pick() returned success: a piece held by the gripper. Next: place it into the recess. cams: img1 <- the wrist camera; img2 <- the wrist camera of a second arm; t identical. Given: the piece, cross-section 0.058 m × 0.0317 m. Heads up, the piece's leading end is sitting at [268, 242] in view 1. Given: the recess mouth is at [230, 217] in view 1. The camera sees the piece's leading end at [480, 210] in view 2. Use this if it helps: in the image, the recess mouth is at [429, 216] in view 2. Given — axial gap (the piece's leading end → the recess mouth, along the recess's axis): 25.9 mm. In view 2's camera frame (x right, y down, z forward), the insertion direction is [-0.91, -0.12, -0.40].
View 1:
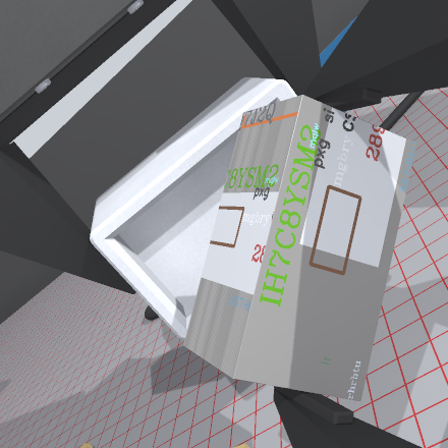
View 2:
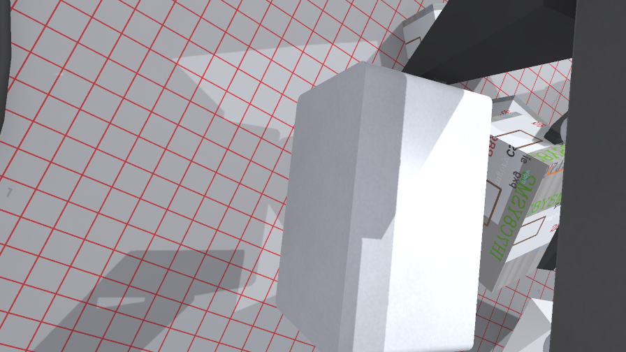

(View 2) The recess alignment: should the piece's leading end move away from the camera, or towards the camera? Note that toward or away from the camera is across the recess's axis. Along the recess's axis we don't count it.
Towards
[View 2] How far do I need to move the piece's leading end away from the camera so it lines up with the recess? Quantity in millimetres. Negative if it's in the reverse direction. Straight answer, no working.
-2.6
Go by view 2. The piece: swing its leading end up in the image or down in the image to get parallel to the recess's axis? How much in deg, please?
Up, 20°
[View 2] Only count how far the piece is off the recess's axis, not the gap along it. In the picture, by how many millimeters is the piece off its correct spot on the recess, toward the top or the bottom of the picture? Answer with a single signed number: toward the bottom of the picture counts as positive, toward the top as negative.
-4.0 mm
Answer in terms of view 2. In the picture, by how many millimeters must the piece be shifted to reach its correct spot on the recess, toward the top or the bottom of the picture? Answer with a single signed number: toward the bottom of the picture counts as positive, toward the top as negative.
+4.0 mm
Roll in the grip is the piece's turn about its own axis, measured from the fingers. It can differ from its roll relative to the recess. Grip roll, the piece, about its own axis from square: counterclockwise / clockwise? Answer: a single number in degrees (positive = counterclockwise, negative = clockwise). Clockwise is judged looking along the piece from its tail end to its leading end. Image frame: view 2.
-9
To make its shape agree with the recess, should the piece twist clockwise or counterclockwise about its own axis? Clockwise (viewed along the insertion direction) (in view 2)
Clockwise
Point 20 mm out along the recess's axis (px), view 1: [245, 237]
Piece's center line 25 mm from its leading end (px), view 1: [330, 251]
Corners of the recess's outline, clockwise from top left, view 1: [113, 240], [276, 106], [342, 195], [187, 321]
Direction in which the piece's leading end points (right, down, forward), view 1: [-0.39, 0.01, 0.92]
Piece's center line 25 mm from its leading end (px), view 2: [524, 194]
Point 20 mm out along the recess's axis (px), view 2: [473, 220]
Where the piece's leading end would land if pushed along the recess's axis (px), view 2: [425, 204]
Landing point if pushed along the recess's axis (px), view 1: [245, 215]
